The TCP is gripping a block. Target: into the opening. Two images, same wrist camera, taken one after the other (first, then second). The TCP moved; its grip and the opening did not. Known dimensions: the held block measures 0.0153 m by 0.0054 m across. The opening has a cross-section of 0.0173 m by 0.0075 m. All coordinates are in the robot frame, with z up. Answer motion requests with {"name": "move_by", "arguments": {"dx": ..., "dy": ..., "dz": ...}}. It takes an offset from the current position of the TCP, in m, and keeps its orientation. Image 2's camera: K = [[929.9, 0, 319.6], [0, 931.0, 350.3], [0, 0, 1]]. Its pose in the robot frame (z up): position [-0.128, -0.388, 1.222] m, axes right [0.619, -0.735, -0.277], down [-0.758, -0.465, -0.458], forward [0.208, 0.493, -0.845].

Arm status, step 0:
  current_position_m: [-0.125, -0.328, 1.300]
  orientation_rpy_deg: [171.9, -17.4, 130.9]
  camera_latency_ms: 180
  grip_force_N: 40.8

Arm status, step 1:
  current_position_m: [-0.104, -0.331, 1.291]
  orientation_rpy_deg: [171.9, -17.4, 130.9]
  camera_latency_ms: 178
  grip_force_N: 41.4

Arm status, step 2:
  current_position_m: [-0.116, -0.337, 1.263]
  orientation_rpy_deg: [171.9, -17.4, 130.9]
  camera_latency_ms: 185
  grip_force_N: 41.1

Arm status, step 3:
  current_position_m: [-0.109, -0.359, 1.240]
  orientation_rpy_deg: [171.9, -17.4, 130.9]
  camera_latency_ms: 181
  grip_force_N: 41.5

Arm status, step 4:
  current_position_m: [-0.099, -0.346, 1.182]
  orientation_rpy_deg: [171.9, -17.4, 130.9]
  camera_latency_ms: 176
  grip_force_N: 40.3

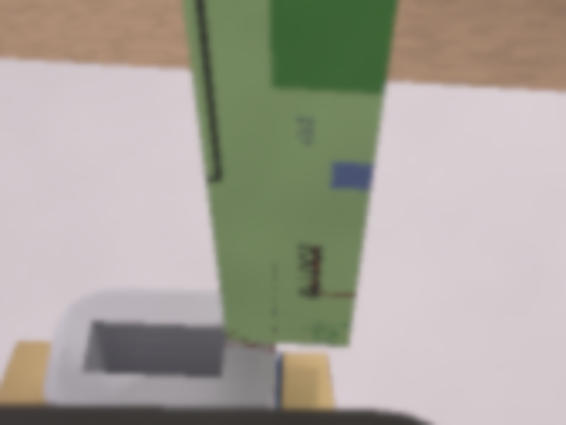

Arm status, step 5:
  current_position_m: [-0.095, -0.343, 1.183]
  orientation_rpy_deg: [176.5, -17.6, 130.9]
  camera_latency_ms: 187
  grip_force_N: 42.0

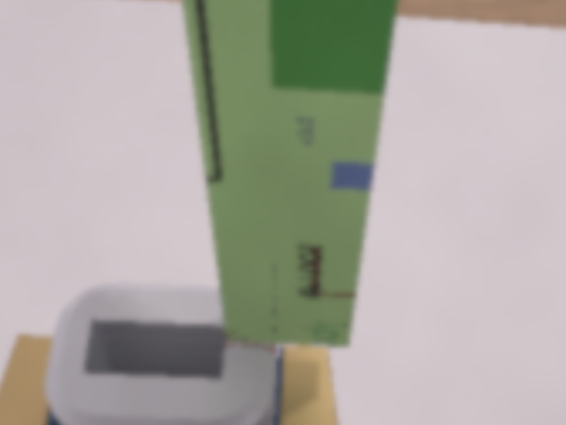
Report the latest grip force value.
42.0 N
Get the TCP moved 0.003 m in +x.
{"name": "move_by", "arguments": {"dx": 0.003, "dy": 0.000, "dz": 0.000}}
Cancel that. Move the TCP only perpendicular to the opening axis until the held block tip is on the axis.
{"name": "move_by", "arguments": {"dx": -0.012, "dy": 0.011, "dz": 0.005}}
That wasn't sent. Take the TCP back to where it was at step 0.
{"name": "move_by", "arguments": {"dx": -0.030, "dy": 0.015, "dz": 0.117}}
